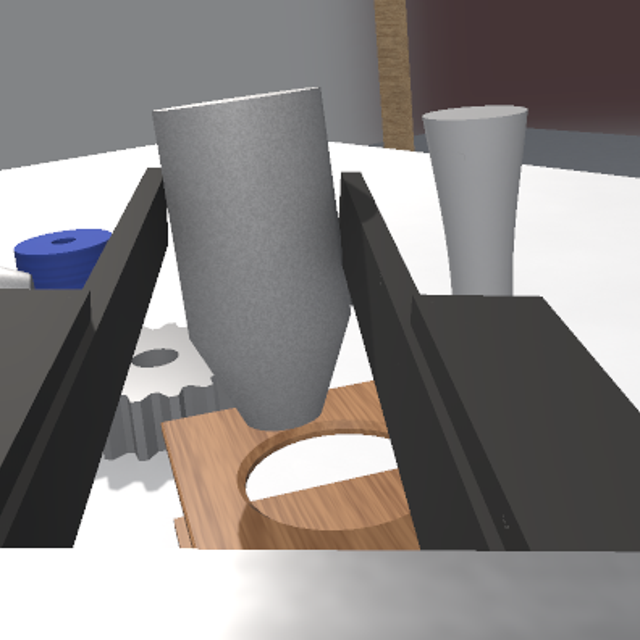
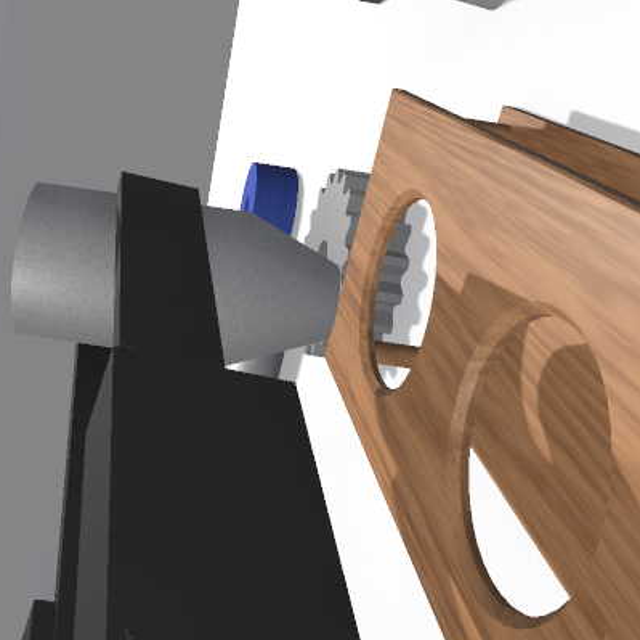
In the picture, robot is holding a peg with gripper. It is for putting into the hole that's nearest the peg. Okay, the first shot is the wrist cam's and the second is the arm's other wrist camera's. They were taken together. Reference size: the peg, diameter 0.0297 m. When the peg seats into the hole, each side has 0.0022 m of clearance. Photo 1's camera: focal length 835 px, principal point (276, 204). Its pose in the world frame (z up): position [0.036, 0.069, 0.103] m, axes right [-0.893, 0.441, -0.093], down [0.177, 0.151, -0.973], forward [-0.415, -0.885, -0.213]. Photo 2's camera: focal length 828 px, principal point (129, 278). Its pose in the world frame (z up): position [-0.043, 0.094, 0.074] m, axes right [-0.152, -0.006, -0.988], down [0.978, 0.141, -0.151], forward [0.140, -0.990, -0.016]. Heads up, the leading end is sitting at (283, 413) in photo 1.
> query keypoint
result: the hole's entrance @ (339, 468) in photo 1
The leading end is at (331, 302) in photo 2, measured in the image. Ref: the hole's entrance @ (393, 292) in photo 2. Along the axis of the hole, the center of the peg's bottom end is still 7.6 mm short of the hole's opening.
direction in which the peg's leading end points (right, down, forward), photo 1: [0.14, 0.98, 0.15]
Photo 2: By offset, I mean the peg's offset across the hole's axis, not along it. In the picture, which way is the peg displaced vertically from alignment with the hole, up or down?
Down
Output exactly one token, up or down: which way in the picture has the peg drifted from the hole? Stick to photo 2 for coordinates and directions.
down
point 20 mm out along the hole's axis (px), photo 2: (281, 275)
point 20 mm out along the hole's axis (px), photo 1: (330, 363)
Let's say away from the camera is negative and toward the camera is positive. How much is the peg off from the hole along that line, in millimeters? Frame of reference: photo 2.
-11.4 mm
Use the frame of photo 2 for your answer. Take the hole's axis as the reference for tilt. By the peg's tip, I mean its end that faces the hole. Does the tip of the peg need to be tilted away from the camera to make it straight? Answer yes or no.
yes
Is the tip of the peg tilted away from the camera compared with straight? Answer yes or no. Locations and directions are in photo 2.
no
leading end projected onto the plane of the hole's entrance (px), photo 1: (287, 451)
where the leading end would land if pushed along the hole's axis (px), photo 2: (370, 308)
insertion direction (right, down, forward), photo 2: [0.99, 0.15, 0.02]
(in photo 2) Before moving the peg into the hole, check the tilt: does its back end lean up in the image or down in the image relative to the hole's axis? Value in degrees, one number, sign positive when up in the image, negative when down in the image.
0
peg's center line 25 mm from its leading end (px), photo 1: (264, 283)
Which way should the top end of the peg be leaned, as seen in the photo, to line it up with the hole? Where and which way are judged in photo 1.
Right
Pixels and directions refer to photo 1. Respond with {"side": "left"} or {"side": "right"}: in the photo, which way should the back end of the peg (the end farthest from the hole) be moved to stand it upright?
{"side": "right"}
